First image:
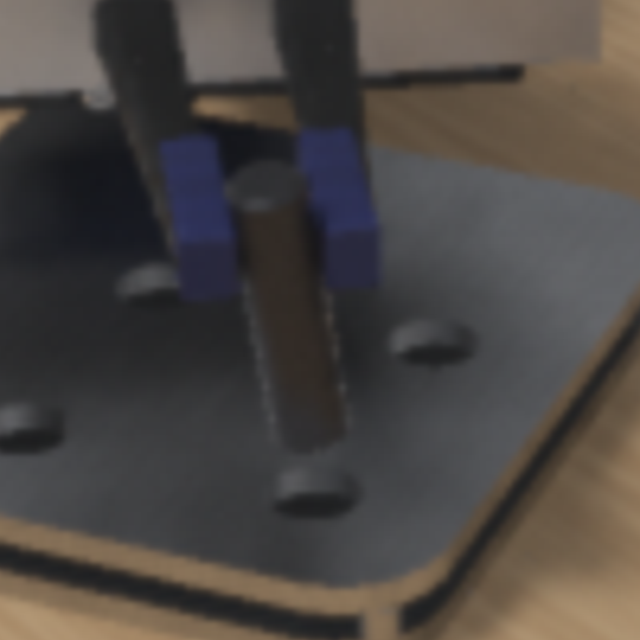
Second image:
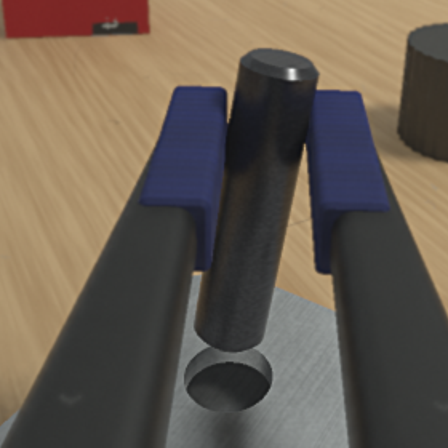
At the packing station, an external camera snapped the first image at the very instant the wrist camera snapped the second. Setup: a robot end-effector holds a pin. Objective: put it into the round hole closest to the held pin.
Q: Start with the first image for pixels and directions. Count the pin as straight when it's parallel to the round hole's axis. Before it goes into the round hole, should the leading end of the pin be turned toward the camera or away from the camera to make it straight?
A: toward
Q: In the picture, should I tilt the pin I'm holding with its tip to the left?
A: Yes
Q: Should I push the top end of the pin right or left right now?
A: Right
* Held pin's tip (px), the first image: (313, 434)
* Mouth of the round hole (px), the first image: (314, 492)
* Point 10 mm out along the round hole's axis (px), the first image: (313, 425)
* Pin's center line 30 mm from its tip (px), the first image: (276, 245)
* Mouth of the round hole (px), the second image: (228, 375)
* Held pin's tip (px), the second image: (228, 333)
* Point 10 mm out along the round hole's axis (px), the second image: (228, 321)
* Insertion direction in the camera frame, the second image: [-0.04, 0.92, 0.39]
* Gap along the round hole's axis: 8.3 mm
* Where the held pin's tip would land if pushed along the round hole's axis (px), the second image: (227, 378)
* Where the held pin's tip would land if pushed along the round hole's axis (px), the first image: (313, 490)
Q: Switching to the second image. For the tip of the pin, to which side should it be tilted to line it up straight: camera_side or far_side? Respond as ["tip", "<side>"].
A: ["tip", "far_side"]
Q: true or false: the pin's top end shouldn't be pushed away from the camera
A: true
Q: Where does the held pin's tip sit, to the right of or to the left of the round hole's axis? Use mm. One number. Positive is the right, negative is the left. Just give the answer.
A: -0.1
